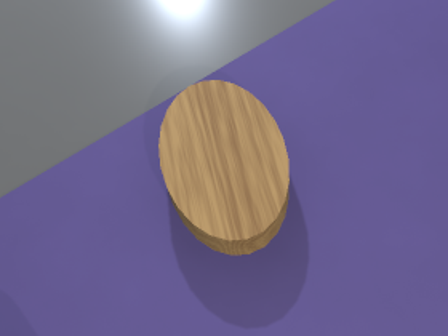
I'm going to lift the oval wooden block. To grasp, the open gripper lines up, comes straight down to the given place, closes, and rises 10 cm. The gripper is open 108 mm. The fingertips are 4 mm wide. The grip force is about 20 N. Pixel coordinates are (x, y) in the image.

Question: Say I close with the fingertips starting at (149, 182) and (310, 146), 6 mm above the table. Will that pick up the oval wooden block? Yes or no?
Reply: Yes
